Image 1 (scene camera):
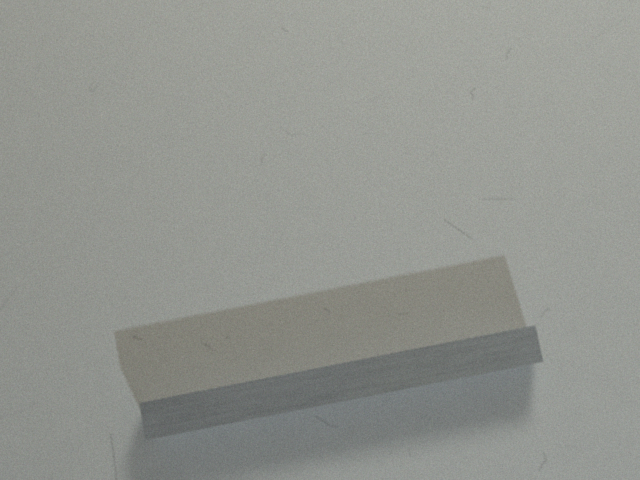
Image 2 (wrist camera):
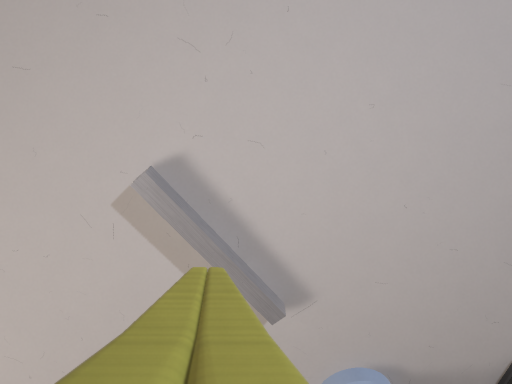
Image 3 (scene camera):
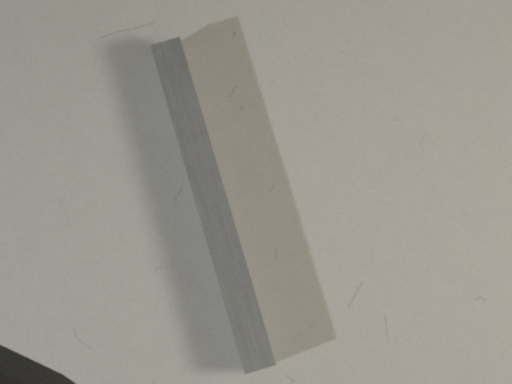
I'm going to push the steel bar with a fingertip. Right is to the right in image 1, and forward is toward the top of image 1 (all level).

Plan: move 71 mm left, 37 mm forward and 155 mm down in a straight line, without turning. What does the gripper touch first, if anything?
Nothing
